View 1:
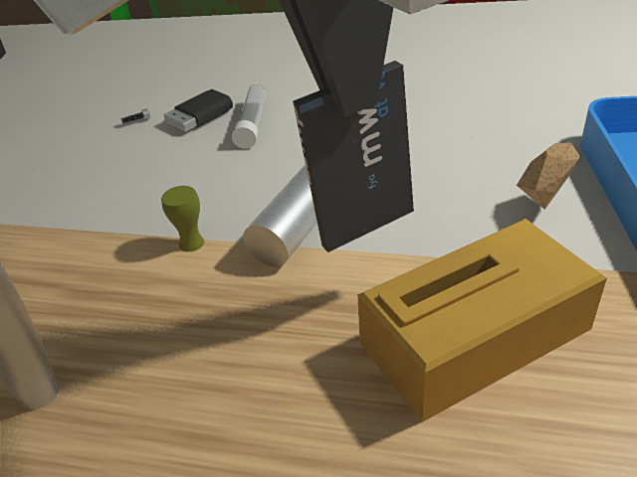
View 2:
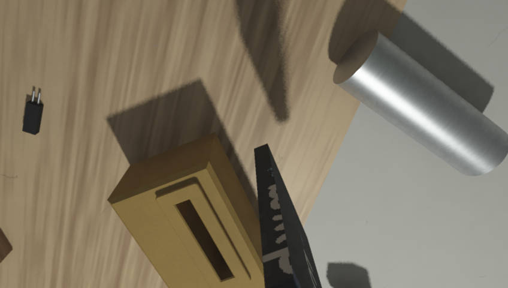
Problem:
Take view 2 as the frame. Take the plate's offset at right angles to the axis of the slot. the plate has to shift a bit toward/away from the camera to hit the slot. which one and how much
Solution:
away, 29.8 mm

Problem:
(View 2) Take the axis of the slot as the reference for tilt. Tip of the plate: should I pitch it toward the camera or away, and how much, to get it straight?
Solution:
Toward, 4°

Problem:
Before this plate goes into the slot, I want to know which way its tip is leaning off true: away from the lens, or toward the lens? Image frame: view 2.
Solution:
Away from the lens

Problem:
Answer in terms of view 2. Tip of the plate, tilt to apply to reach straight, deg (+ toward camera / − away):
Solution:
4°

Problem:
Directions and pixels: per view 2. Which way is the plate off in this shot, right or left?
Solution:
It's off to the right.

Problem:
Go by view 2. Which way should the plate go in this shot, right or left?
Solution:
It should go left.
